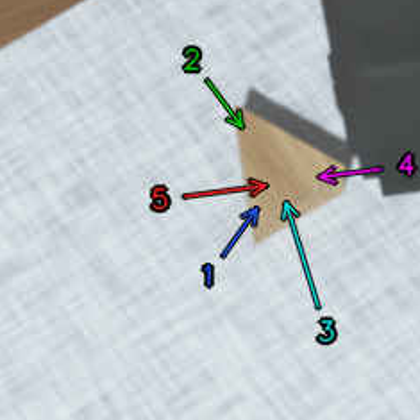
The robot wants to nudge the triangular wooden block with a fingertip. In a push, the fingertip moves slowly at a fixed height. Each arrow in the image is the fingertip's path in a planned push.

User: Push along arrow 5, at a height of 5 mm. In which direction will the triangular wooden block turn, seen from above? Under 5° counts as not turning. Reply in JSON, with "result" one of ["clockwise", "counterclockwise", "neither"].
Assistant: {"result": "neither"}

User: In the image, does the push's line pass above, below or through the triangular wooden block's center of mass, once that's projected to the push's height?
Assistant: Through it

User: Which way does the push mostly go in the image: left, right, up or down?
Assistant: right

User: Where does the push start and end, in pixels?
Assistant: From (184, 196) to (265, 185)
